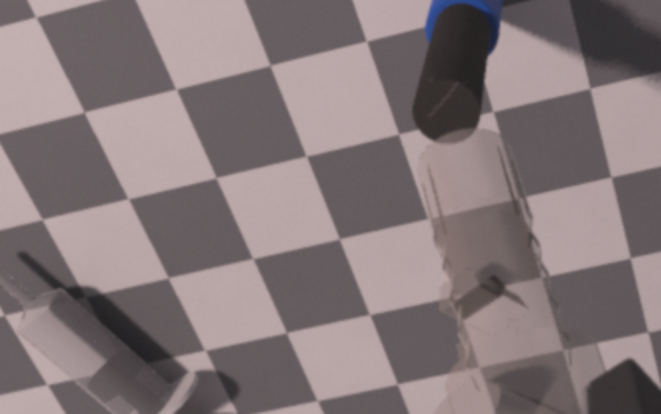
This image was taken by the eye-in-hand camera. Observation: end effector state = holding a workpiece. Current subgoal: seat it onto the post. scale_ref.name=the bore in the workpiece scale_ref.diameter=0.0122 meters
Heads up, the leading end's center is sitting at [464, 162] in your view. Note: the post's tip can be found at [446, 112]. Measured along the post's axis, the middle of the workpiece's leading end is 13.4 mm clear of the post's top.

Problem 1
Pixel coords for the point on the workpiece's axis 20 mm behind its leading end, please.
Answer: [491, 257]
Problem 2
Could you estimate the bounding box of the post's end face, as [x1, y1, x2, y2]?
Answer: [412, 79, 480, 144]
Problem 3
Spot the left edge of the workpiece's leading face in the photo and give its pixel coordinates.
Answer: [416, 164]
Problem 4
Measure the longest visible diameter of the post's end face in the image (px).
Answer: 69
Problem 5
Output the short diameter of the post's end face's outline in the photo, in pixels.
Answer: 63
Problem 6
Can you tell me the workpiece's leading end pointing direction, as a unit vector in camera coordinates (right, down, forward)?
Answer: [-0.24, -0.81, 0.54]
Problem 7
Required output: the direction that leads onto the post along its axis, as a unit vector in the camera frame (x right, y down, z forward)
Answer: [0.00, -0.54, 0.84]
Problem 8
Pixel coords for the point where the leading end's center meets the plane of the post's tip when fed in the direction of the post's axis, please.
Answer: [469, 129]
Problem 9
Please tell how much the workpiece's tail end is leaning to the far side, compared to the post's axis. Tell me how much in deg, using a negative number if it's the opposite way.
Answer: 21
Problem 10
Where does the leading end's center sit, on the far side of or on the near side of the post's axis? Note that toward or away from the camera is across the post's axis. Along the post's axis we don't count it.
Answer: far side
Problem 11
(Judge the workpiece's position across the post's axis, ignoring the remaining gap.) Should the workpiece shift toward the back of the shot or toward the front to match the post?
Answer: Toward the front
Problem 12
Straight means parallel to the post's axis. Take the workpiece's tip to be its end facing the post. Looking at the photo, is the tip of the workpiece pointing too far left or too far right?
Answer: It's pointing too far left.
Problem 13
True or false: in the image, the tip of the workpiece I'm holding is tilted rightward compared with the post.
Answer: False
